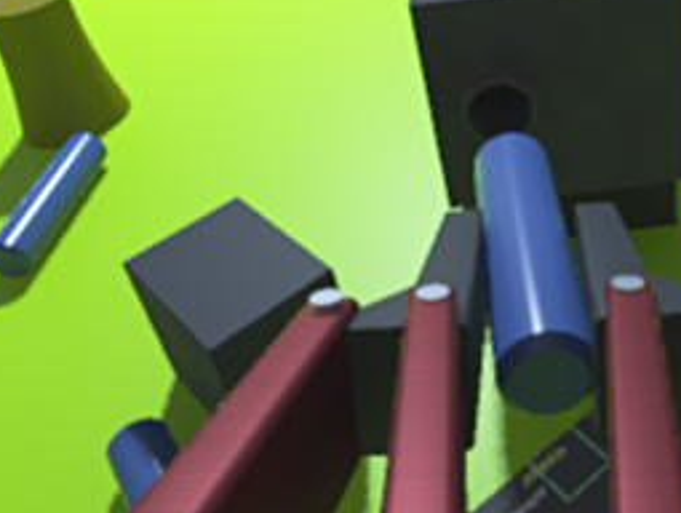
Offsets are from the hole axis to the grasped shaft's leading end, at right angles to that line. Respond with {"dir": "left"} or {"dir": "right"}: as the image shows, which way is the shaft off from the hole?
{"dir": "right"}

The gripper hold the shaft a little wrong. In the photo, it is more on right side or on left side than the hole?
Right side

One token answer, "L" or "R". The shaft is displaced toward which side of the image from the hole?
R

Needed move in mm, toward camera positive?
-3.5 mm

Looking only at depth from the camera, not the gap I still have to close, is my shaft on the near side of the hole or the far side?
It's on the near side.

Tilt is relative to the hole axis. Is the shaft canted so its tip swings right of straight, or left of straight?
Left

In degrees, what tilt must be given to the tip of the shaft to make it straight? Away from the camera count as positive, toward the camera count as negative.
-8°

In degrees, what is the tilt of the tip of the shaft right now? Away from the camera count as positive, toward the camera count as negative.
+8°
